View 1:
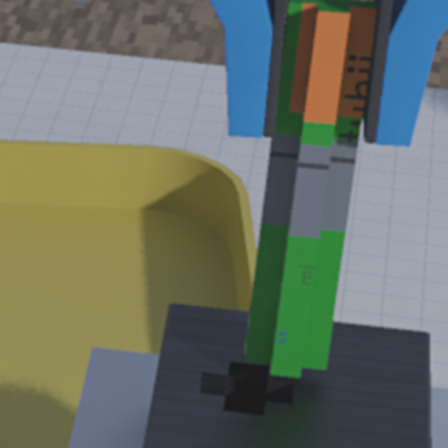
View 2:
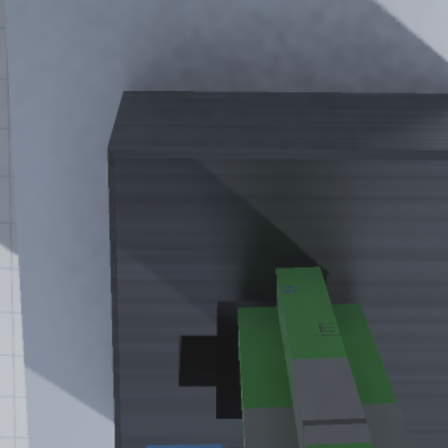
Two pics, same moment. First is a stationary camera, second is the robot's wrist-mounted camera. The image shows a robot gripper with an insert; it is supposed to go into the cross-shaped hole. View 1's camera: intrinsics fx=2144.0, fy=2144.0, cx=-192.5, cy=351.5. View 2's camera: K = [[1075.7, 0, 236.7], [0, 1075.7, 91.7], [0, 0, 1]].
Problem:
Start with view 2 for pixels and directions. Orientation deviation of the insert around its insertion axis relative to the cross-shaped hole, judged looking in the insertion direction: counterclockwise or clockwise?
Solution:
counterclockwise
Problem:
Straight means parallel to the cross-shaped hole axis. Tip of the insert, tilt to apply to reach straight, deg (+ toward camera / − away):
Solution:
9°
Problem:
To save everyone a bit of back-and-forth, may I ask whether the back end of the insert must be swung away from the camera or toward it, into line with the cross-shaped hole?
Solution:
Away
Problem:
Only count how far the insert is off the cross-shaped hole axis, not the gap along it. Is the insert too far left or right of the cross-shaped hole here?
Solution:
right
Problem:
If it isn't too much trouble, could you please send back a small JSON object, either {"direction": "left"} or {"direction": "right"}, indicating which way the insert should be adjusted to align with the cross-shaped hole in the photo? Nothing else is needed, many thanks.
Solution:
{"direction": "left"}
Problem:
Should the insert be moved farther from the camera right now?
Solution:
Yes
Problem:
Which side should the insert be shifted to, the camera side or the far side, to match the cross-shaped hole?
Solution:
The far side, 5.6 mm.
